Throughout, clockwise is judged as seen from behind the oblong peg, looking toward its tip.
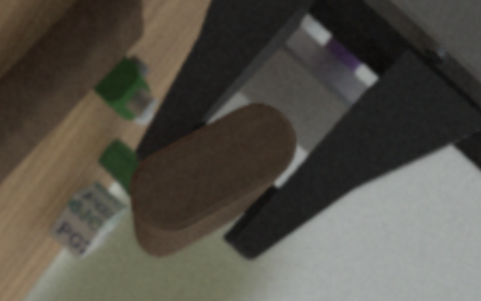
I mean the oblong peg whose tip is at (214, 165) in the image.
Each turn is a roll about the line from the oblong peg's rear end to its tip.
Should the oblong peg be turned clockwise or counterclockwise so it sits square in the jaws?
Clockwise
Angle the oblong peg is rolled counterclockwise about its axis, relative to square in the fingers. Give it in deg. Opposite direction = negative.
18
